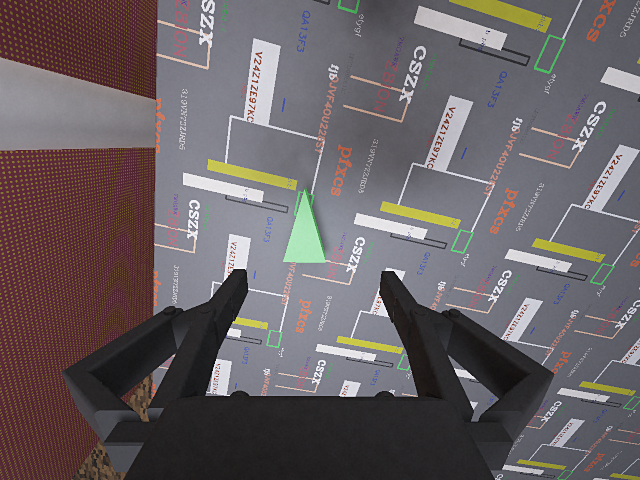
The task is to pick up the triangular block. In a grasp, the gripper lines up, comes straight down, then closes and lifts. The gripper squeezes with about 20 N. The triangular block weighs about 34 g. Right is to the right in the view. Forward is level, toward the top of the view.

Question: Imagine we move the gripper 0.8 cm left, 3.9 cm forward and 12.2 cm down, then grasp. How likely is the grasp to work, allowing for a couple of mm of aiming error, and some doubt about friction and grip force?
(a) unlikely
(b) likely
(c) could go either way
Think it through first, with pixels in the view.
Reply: Open fingertips: (266, 183) and (346, 184)
Their height above the table: 0.3 cm
Way in: clear.
The fingers overlap it by 2.0 cm from their tips.
Width at the pads: 0.3 cm
Once gripped, the pads press on it about 15° from head-on.
Weight: about 34 g
Center of mass: (304, 235), 4.7 cm horizontally from the middle of where it's gripped
The pads can hold that.
Answer: b
